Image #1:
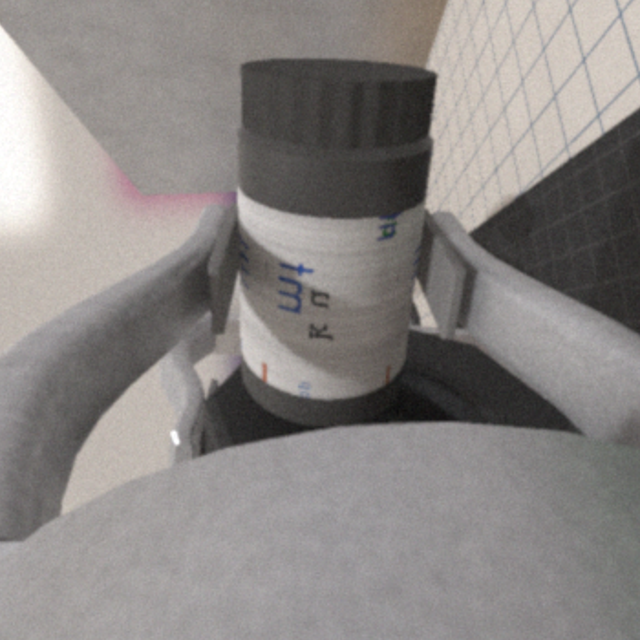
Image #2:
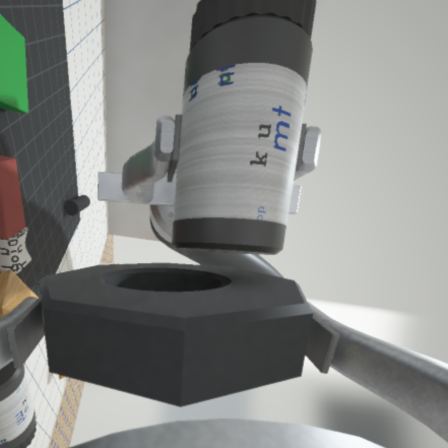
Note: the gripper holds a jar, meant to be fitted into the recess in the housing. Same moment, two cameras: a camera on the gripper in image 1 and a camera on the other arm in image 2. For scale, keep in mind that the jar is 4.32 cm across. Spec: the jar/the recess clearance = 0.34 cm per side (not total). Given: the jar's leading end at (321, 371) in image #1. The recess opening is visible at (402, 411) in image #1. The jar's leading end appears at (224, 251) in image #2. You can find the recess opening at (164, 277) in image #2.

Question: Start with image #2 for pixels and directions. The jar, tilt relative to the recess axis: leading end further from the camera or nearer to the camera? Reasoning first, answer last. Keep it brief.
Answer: If it were straight, the jar would be seen about 85° from end-on
It's seen about 92° from end-on
Its rear end leans 92 - 85 = 7° further from the camera, so its leading end points nearer to the camera
Final answer: nearer

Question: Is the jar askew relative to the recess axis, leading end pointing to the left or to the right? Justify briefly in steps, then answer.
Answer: Leading end at (224, 251)
50 mm back along its center line: (239, 115)
If it were straight, that would be at (236, 109)
The difference has a component of 4.9 px to the right
At about 2.84 px/mm, that's 4.9 / 2.84 = 1.7 mm
Its rear end leans asin(1.7 / 50) = 2° that way, so its leading end points to the left
Final answer: left

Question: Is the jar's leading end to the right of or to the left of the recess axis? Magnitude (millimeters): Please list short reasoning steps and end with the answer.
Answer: Leading end at (224, 251), recess at (164, 277)
Gap along the axis ≈ 11.0 mm
Pushed straight in, it lands at (221, 278)
Its miss has a component of 57.1 px to the right
Scale that way ≈ 2.43 px/mm
Offset = 57.1 / 2.43 = 23.5 mm
Final answer: right, 23.5 mm
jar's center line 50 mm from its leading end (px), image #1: (331, 200)
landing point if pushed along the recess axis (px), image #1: (317, 405)

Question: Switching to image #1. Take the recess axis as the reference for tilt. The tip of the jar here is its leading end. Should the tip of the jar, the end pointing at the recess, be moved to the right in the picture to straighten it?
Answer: No

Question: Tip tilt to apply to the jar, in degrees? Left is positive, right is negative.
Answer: +2°
